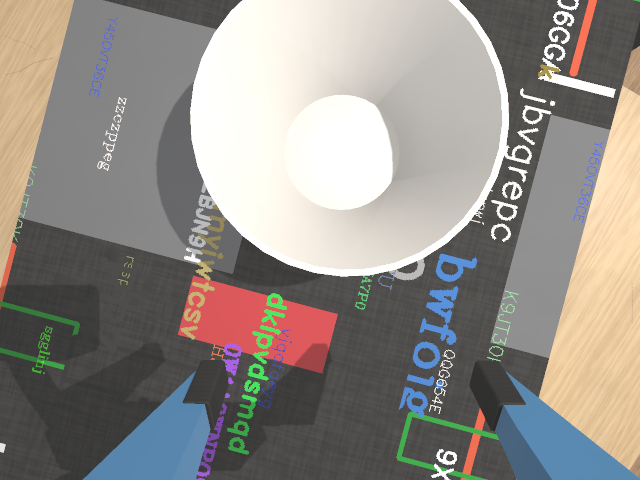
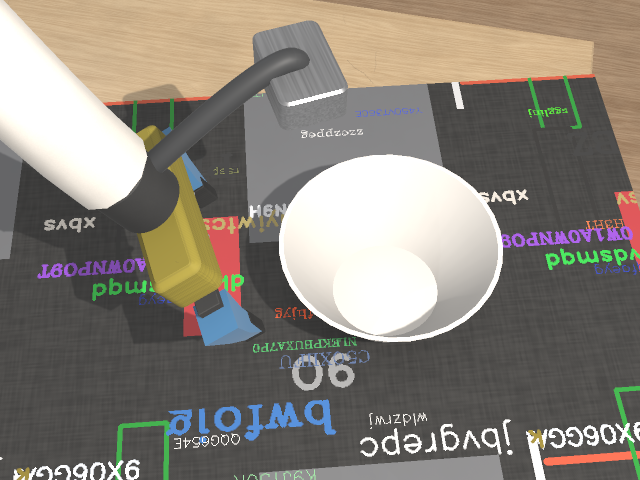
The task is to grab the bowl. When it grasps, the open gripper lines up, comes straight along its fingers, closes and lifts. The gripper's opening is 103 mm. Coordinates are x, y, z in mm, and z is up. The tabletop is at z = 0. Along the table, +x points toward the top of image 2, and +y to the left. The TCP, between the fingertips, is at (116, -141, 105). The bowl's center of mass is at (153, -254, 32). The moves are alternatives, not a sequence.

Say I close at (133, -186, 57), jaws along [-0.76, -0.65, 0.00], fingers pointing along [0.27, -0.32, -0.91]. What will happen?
A finger hits the bowl on the way in.

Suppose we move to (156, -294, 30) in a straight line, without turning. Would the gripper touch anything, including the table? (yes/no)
yes
